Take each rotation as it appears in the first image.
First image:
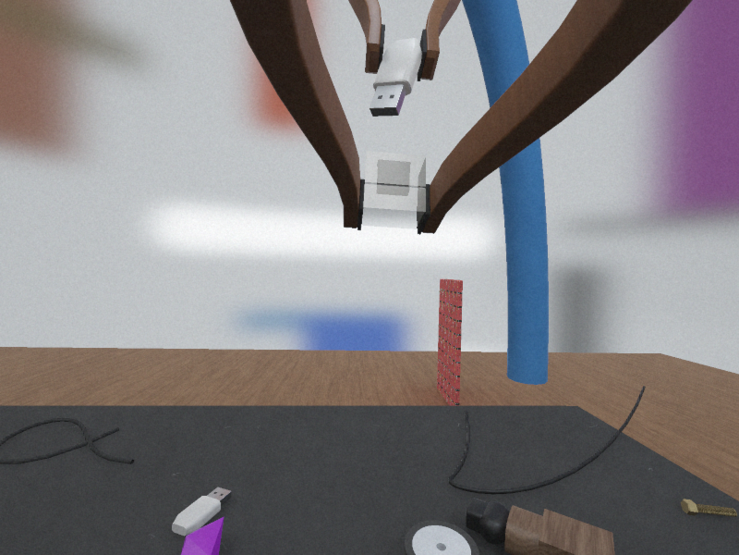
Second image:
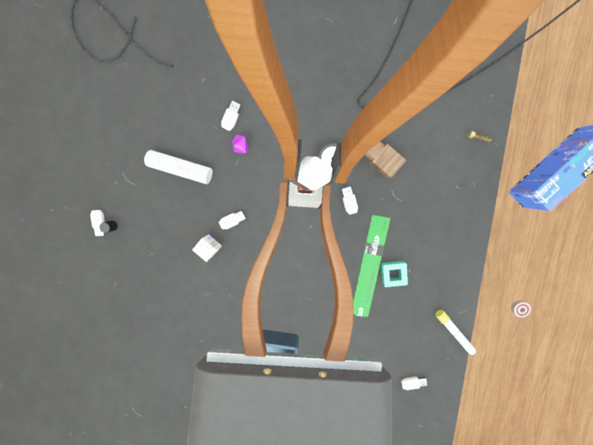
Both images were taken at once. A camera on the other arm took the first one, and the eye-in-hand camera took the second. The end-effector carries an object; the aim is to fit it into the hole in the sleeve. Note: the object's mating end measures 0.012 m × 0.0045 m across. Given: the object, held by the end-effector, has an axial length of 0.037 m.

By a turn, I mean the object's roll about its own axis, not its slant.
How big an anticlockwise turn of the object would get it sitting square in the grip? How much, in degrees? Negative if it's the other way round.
-24
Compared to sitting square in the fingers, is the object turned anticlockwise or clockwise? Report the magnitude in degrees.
Anticlockwise, 24°
